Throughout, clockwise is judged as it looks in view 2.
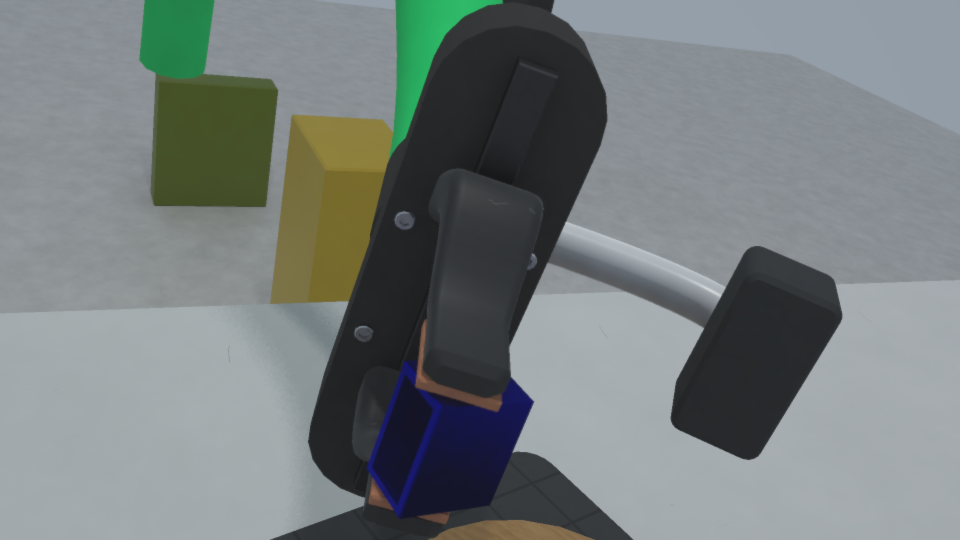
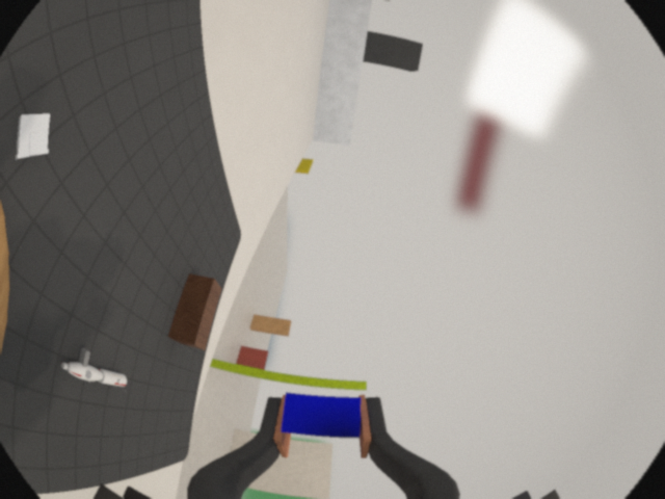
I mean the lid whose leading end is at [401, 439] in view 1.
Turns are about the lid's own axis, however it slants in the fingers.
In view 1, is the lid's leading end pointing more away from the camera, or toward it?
toward
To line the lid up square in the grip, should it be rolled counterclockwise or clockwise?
counterclockwise
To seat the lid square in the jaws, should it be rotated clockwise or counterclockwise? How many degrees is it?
4° counterclockwise
